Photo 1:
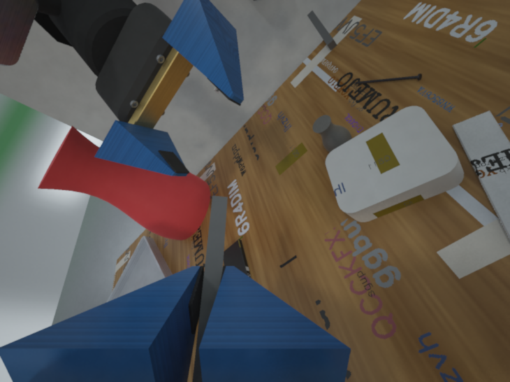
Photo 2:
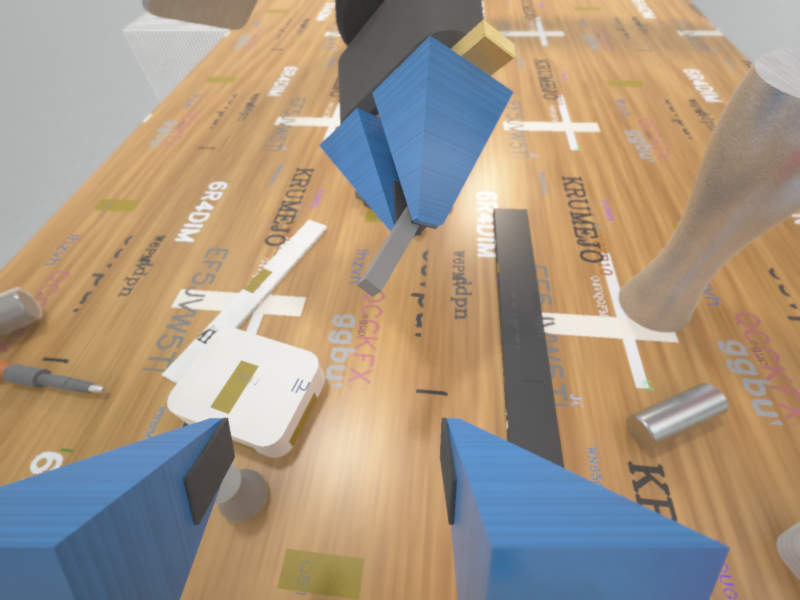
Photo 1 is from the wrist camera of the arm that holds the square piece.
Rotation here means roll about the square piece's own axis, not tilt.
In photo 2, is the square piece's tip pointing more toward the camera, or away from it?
Toward

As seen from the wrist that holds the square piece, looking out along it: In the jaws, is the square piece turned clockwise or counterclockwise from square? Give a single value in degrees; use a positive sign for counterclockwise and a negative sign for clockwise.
-10

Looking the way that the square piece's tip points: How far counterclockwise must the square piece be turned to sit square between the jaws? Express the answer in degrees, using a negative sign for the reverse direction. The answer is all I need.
10

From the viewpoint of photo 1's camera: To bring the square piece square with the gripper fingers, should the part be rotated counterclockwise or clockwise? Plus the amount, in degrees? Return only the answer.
Counterclockwise, 10°
